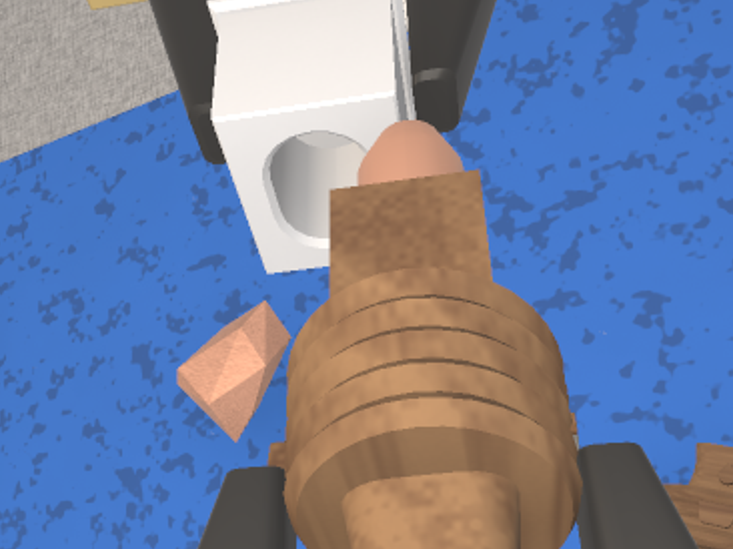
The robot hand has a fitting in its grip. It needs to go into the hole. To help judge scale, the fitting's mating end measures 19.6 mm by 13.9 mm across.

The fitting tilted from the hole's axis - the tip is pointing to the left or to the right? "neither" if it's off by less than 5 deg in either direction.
neither
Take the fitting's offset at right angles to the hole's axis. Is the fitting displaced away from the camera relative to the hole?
No
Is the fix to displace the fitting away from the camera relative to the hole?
Yes
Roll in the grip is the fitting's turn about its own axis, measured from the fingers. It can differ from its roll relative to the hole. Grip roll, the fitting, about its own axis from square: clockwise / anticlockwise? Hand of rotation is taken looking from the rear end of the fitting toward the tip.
anticlockwise
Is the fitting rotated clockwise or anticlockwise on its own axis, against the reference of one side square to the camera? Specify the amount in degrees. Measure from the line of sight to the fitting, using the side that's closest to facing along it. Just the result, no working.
anticlockwise, 3 deg
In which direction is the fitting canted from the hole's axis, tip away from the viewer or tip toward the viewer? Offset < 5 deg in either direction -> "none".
none
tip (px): [410, 156]
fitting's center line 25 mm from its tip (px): [419, 298]
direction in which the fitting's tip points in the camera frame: [-0.02, -0.86, 0.51]
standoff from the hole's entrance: 0.6 mm
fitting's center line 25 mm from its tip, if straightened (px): [419, 298]
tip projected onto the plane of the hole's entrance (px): [410, 154]
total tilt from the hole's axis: 0 deg
